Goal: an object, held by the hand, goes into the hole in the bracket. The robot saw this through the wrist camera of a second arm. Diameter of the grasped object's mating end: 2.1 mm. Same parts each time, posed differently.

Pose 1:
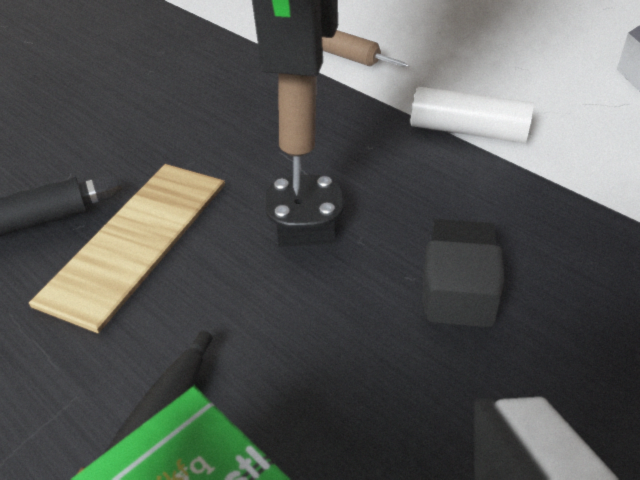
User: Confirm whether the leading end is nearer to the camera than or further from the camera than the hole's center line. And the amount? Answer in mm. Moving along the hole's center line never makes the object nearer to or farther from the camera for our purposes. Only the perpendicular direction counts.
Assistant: nearer, 2 mm
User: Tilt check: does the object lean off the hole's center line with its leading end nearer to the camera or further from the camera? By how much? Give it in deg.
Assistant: nearer, 5°
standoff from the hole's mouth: 4 mm

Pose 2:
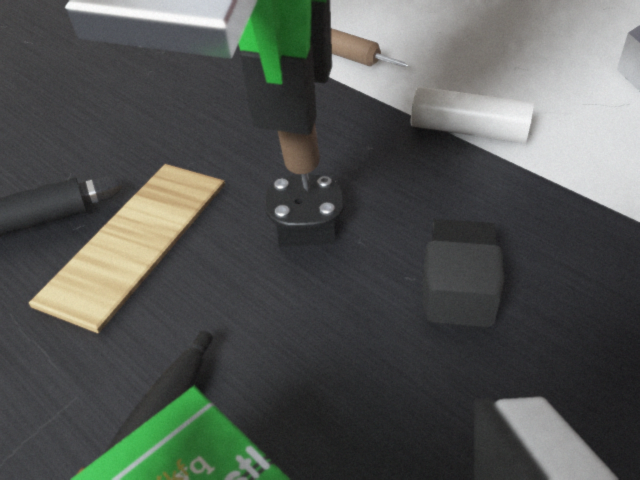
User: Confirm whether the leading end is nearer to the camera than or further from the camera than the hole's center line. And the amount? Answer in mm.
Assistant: further, 3 mm
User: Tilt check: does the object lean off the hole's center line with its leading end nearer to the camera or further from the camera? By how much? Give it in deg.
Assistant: further, 18°
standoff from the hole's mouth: 1 mm

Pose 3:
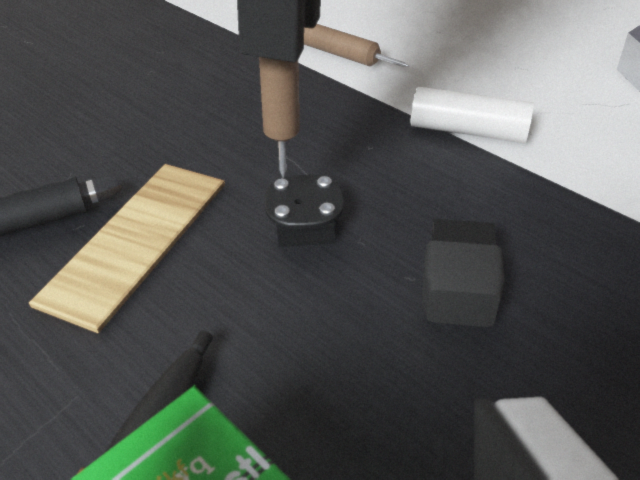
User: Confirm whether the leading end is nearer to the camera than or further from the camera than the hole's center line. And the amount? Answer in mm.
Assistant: further, 1 mm
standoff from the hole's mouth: 9 mm

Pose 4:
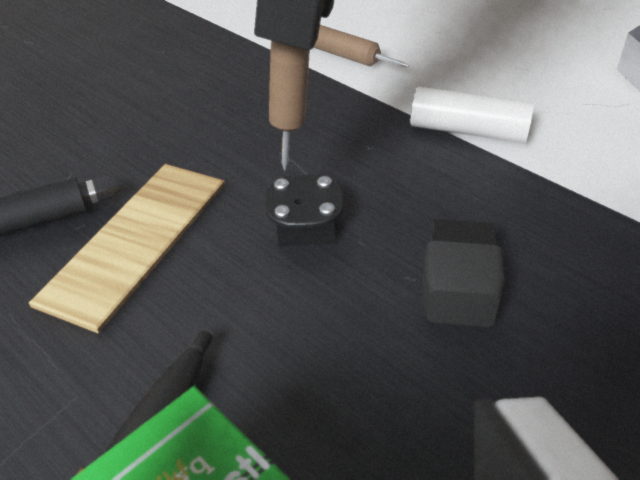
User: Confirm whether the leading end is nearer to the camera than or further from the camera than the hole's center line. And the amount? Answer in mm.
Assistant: further, 1 mm
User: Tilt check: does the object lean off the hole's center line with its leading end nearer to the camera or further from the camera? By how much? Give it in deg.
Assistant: nearer, 2°
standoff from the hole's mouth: 12 mm

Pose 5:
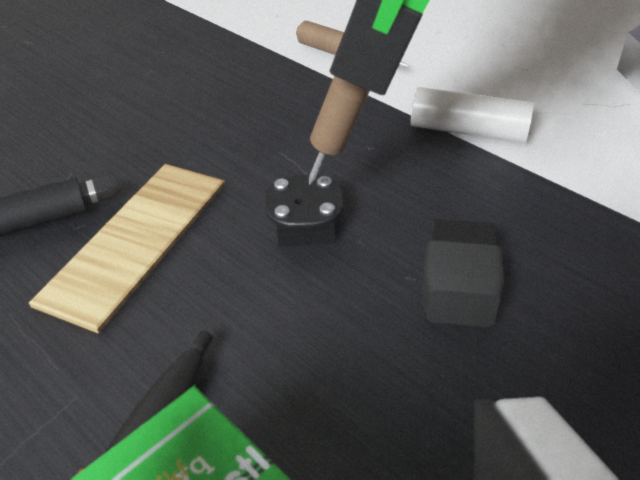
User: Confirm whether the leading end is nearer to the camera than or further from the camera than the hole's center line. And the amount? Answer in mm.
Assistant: further, 1 mm
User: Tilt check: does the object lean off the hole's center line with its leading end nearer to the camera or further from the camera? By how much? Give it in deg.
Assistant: further, 6°
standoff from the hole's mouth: 6 mm

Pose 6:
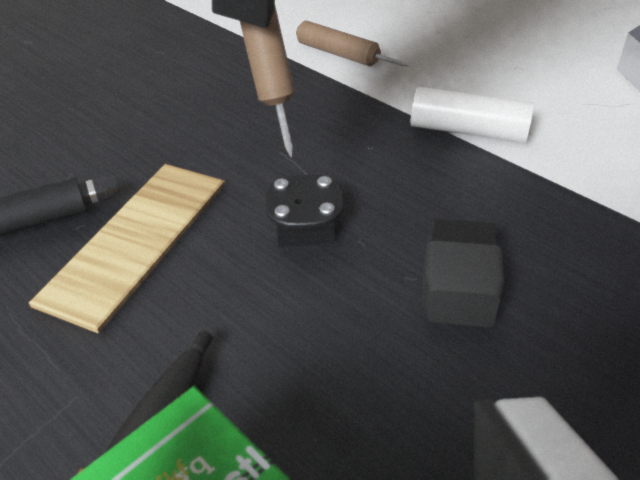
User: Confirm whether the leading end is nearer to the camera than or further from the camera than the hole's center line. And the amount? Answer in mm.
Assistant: nearer, 4 mm
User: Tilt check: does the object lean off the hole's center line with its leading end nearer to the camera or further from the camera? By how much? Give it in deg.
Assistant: nearer, 25°
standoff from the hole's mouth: 21 mm

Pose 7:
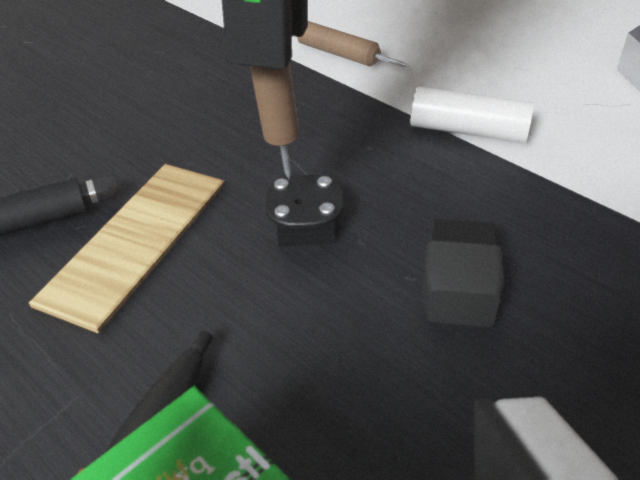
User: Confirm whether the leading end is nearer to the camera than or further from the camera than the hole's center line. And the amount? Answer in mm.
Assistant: further, 1 mm
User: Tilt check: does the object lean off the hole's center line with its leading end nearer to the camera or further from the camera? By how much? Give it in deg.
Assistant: further, 4°
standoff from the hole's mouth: 9 mm

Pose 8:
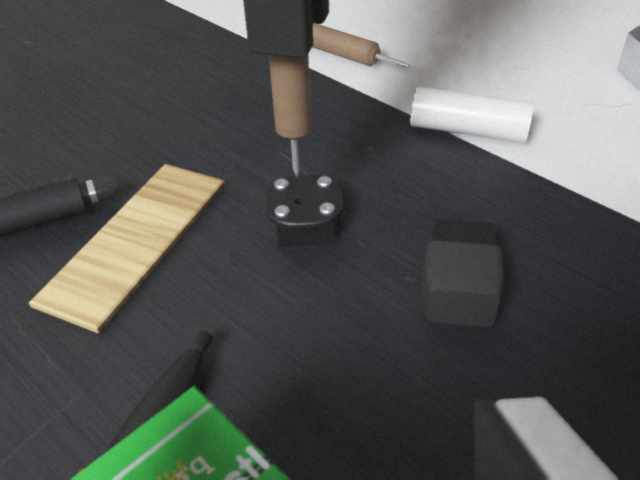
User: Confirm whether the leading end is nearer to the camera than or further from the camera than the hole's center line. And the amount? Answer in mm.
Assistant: 0 mm
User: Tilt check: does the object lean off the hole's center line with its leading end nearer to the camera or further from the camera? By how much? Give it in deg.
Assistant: 0°
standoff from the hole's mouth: 10 mm
